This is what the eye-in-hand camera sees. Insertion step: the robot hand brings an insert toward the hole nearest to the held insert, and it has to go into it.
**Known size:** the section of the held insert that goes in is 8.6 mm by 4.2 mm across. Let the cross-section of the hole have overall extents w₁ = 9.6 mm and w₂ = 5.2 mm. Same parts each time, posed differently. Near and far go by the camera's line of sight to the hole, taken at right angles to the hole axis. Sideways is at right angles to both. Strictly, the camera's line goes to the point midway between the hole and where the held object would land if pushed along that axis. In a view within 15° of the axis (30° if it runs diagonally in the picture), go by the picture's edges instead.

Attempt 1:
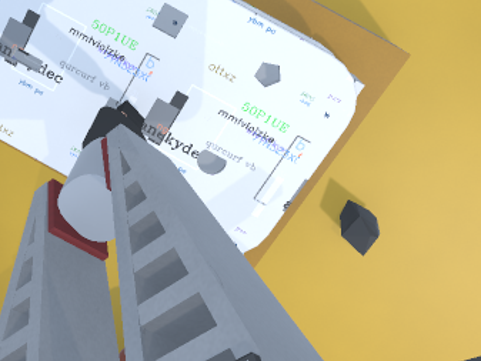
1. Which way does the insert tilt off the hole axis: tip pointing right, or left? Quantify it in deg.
Right, 0.8 deg
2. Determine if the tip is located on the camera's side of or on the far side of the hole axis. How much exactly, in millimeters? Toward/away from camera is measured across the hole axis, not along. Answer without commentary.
Camera's side, 1.8 mm
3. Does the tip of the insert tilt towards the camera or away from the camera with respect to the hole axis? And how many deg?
Towards, 4.0 deg
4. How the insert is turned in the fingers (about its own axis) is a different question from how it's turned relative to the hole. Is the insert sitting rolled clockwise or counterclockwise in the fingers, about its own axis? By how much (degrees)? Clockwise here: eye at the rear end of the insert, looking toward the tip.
0.0 deg
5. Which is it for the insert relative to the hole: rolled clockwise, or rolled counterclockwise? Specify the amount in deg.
Clockwise, 19.7 deg
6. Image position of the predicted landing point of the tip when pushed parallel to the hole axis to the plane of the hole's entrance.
(132, 109)

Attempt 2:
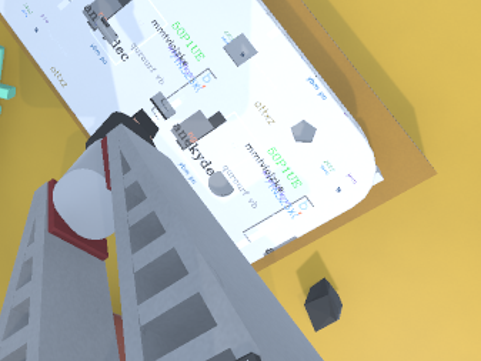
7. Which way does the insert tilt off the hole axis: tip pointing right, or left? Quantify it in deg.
Left, 1.1 deg
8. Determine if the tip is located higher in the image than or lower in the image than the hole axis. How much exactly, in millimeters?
0.0 mm
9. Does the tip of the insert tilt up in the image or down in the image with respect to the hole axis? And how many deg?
Up, 5.7 deg
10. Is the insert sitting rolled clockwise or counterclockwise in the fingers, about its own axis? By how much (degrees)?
Counterclockwise, 0.1 deg
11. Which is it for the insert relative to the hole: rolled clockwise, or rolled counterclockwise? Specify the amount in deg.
Counterclockwise, 1.9 deg
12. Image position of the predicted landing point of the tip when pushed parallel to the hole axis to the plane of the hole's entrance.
(162, 105)

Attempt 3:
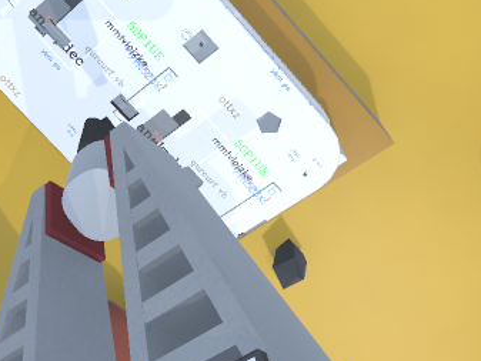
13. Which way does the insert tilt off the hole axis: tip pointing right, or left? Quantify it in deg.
Left, 5.2 deg
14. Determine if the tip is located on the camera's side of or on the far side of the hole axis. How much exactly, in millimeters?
Far side, 3.3 mm
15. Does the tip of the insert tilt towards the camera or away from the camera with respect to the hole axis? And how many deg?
Away, 10.0 deg
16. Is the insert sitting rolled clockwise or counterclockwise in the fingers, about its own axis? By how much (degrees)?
Clockwise, 5.9 deg
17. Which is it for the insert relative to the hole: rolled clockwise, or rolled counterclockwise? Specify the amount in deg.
Clockwise, 5.9 deg
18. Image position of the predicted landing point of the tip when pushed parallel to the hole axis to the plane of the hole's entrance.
(116, 113)

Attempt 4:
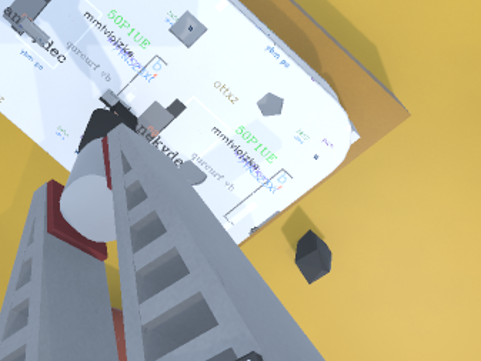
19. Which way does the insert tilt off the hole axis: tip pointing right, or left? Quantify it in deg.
Left, 2.7 deg
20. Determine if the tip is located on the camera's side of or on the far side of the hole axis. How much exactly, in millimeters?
Far side, 1.5 mm
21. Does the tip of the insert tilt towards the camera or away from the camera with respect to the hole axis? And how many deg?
Away, 1.4 deg
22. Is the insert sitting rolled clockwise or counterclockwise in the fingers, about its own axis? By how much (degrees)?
Counterclockwise, 4.1 deg
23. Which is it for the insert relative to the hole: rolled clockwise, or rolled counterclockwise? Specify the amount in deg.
Clockwise, 1.7 deg
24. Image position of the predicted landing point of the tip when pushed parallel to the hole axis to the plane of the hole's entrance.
(124, 112)
